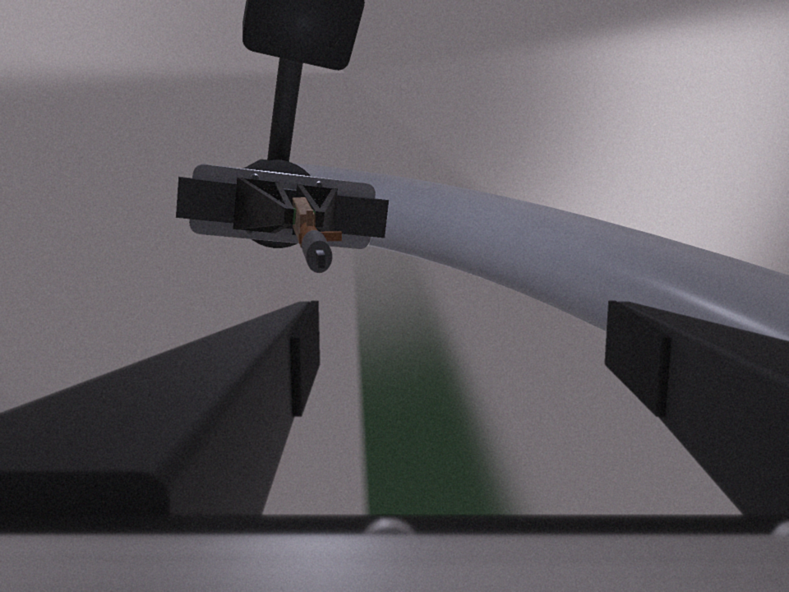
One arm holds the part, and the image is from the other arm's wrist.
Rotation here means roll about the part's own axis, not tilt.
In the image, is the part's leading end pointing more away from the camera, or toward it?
Toward
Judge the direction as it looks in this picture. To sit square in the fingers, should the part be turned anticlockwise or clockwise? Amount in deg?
Clockwise, 7.1°
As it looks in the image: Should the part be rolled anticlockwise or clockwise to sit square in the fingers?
Clockwise
